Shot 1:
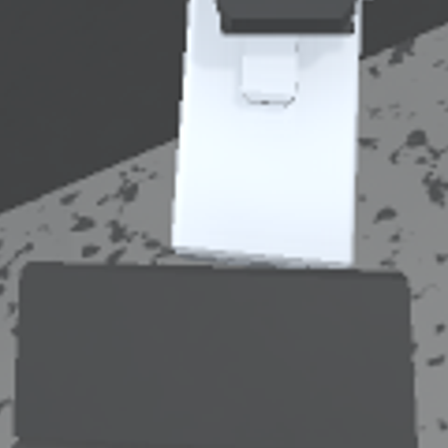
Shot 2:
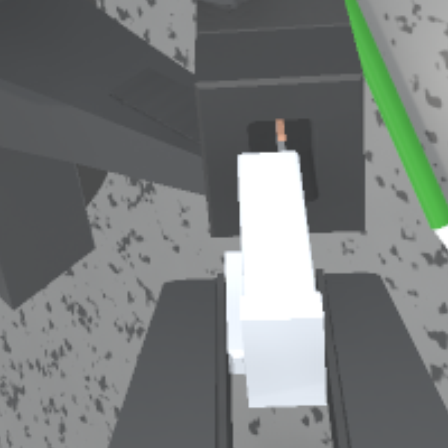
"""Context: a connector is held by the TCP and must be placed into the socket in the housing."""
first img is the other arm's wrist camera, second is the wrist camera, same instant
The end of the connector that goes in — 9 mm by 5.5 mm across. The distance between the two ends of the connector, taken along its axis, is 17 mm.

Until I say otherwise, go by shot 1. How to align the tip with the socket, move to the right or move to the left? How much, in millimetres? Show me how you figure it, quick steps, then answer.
Tip at [261, 264], socket at [219, 274]
Gap along the axis ≈ 0.5 mm
Pushed straight in, it lands at [261, 274]
Its miss has a component of 42.3 px to the right
Scale that way ≈ 19.53 px/mm
Offset = 42.3 / 19.53 = 2.2 mm
So: left, 2.2 mm
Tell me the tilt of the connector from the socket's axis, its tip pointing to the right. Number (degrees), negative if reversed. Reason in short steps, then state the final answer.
Tip at [261, 264]
10 mm back along its center line: [272, 68]
If it were straight, that would be at [259, 68]
The difference has a component of 13.2 px to the right
At about 18.77 px/mm, that's 13.2 / 18.77 = 0.7 mm
Its tail end leans asin(0.7 / 10) = 4° that way, so its tip points to the left
So: -4
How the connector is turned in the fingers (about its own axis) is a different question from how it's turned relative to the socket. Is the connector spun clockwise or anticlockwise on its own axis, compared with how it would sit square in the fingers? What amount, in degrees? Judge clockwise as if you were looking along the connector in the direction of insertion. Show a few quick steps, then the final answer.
Across its tip, its midline runs from [174, 256] to [351, 273]
Square in the fingers, that would run from [174, 255] to [351, 273]
So it's rolled about 0°
So: 0 degrees
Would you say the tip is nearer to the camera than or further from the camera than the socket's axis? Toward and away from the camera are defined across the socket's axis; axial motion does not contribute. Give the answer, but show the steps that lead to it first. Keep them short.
Shot 1: tip at [261, 264], socket at [219, 274]
Shot 2: tip at [269, 185], socket at [283, 162]
Let g be the gap along the axis, d the offset away from shot 1's camera, and s the offset to the right in shot 1
s ≈ 2.2 mm
In shot 1 it looks 0.5 mm out along the axis: 1.0 g - 0.05 d = 0.5
In shot 2 it looks -1.5 mm across the axis (right is positive): 1.0 d + 0.01 s = -1.5
Solving: g = 0.4 mm, d = -1.5 mm
So: nearer
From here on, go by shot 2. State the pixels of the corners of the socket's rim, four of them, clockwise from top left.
[245, 121], [315, 118], [319, 201], [252, 204]
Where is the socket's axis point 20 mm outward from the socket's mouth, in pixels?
[304, 365]
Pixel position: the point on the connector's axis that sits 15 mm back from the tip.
[282, 340]
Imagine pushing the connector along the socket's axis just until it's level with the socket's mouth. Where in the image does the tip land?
[269, 182]
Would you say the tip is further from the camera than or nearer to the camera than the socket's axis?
further
